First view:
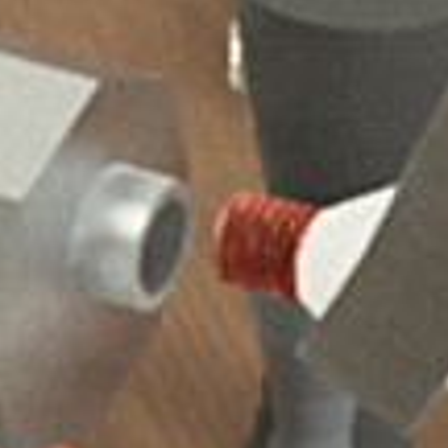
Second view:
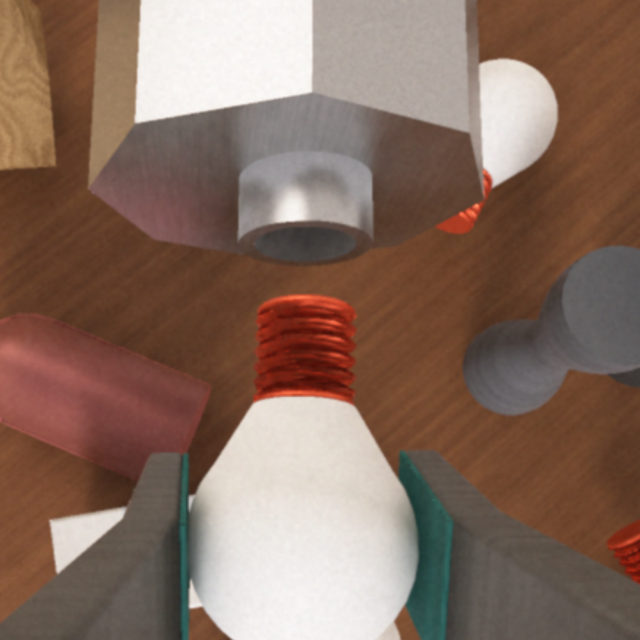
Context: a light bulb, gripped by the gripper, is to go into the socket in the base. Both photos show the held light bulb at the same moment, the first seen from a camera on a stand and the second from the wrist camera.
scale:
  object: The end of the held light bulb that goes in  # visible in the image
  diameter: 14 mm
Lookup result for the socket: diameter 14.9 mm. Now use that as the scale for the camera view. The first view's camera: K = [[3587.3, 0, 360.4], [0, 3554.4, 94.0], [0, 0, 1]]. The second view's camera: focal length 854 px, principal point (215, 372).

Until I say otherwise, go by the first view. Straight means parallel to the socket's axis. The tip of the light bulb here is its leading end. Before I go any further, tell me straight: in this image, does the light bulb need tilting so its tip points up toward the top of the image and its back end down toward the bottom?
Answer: Yes
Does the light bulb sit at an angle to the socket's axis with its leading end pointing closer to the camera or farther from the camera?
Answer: farther
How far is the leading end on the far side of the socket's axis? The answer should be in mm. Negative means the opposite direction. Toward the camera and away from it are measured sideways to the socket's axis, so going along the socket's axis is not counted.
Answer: -3.2
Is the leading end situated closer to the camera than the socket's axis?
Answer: yes
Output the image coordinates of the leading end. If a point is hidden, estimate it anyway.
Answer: (233, 237)
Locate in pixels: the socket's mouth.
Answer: (163, 246)
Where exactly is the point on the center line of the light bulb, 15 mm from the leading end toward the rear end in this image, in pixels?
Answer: (326, 259)
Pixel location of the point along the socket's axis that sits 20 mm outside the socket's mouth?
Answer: (286, 282)
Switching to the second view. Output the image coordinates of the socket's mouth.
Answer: (304, 245)
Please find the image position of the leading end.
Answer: (306, 310)
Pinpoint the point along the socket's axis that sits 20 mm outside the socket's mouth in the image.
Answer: (304, 378)
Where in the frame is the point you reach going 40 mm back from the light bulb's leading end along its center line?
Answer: (298, 610)
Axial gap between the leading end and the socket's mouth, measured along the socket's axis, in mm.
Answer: 11.4 mm
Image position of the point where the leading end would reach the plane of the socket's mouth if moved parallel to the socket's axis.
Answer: (306, 232)
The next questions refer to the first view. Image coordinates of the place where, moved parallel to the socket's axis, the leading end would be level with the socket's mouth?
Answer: (163, 216)
